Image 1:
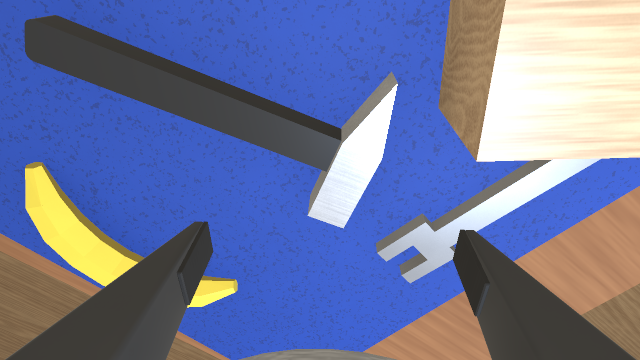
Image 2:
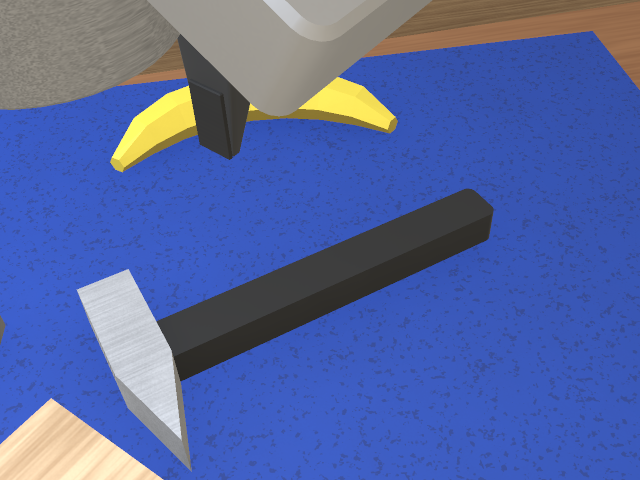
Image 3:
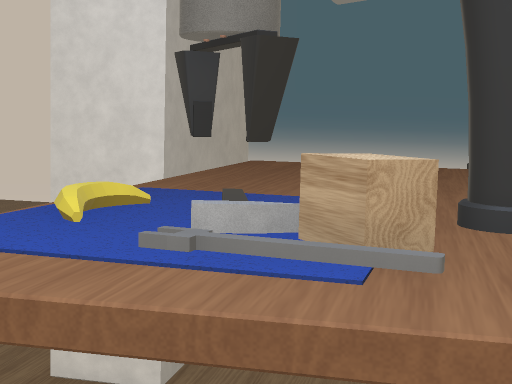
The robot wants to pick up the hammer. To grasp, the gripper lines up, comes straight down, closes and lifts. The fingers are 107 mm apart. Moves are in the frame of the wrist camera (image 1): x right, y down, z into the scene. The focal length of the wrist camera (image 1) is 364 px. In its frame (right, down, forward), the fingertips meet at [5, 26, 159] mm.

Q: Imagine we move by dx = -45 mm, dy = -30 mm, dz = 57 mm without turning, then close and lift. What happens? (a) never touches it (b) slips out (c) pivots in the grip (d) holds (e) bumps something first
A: e

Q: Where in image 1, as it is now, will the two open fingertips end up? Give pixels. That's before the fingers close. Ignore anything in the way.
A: [163, 171] and [342, 175]

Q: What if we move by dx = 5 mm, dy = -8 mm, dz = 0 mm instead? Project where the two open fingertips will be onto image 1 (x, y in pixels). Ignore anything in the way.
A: [221, 218] and [466, 226]
